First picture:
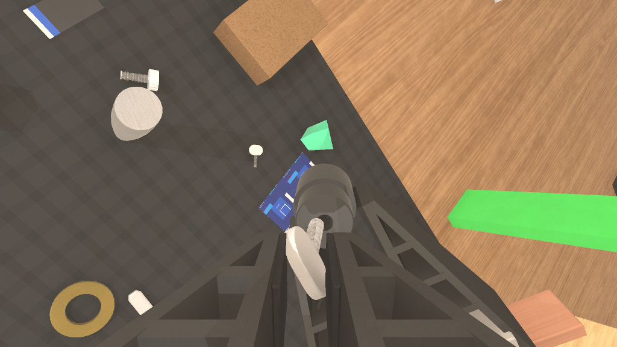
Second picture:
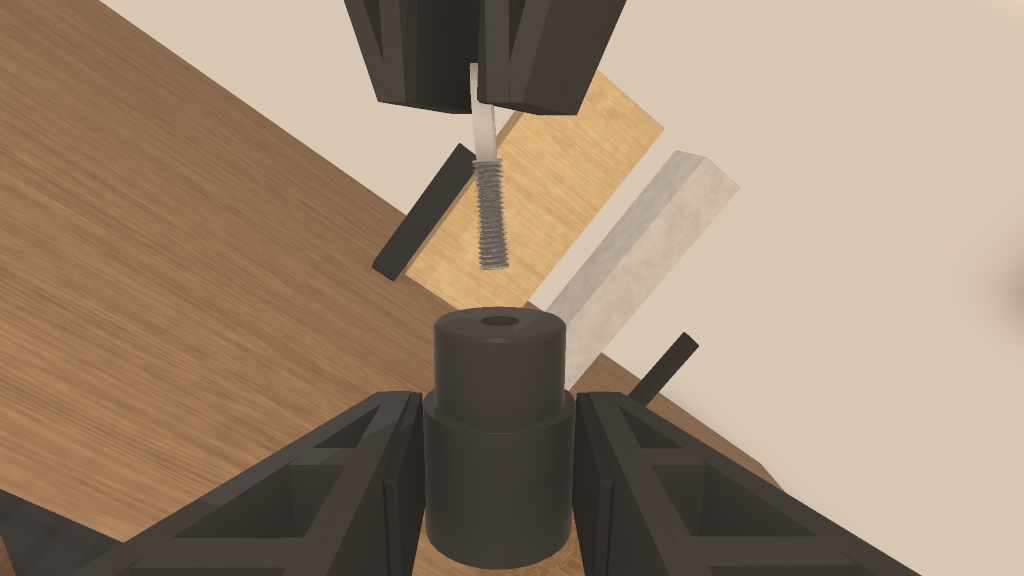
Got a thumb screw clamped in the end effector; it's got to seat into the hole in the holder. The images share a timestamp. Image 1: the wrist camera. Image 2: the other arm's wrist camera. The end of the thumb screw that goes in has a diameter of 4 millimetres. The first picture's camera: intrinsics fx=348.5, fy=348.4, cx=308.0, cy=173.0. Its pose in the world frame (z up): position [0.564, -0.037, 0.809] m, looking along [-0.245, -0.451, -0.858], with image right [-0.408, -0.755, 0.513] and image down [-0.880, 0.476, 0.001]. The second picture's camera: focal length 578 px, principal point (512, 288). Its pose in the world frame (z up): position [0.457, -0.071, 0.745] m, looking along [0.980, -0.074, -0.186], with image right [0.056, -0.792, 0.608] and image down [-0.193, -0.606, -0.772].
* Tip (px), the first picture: (316, 224)
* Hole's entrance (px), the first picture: (324, 222)
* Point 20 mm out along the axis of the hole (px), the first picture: (324, 260)
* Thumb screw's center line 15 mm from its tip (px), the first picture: (309, 253)
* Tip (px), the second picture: (494, 268)
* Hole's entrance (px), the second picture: (500, 320)
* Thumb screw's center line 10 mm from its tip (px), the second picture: (489, 188)
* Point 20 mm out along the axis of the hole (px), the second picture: (501, 156)
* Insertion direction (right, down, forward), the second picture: [-0.01, 0.98, 0.19]
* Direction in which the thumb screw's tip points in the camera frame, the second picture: [0.06, 0.99, 0.15]
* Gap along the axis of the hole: 6.2 mm
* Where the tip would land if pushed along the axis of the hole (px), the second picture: (494, 315)
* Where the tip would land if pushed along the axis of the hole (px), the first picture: (317, 215)
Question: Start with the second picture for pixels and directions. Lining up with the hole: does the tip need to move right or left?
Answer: Right
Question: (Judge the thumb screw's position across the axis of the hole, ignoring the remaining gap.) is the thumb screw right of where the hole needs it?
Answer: no
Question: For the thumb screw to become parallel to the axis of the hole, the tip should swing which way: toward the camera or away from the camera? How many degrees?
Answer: Away, 2.7 deg
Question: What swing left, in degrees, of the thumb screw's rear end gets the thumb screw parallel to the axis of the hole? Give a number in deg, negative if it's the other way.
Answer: -3.9
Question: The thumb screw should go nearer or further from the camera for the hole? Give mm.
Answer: Nearer, 3.0 mm.
